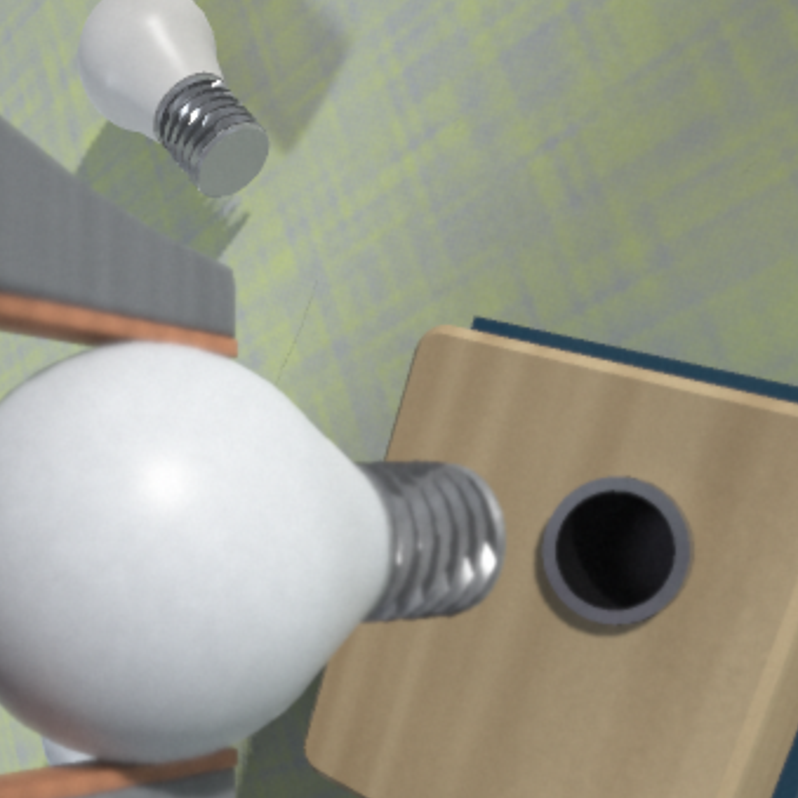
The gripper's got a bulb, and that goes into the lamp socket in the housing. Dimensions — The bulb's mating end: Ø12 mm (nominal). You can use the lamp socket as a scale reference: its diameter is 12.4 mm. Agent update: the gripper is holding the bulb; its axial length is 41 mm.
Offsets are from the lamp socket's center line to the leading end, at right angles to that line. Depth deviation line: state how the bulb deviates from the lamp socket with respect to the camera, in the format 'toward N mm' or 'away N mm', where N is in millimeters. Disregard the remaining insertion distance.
toward 3.7 mm

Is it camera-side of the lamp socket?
Yes.

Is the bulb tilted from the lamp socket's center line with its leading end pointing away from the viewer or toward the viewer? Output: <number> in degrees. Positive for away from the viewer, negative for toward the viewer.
-14

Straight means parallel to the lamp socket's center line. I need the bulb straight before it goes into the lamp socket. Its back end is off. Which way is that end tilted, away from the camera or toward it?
Away from the camera.

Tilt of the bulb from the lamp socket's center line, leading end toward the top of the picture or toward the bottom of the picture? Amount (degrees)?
2° up

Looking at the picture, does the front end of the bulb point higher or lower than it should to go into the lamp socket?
higher
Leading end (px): [449, 538]
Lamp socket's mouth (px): [613, 550]
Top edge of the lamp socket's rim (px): [613, 490]
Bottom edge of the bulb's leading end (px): [451, 613]
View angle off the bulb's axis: 44°
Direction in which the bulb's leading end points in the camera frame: [0.85, -0.04, 0.53]
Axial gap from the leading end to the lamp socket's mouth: 3.97 cm
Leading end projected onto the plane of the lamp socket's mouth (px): [649, 542]
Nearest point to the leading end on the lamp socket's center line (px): [407, 549]
